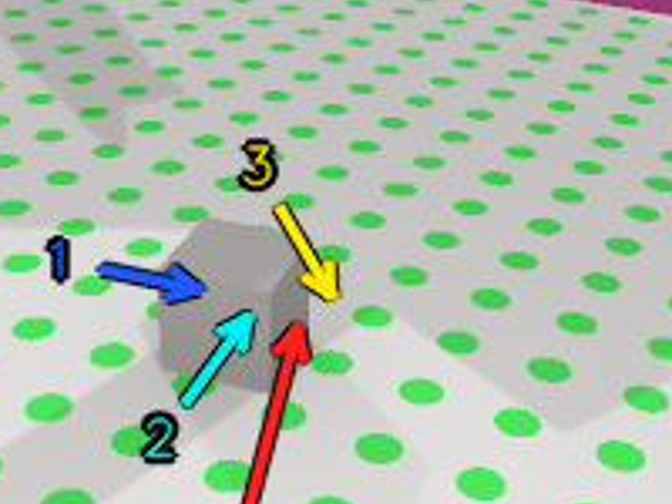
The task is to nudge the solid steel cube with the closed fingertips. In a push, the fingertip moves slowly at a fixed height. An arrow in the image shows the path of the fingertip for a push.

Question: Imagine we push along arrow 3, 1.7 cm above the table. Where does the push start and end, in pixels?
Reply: From (280, 208) to (331, 294)

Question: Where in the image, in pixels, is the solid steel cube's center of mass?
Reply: (236, 302)

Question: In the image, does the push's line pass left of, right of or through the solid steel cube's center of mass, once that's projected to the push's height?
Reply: Right of it

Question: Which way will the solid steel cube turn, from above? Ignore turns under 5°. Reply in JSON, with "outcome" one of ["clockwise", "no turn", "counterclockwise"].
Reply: {"outcome": "clockwise"}
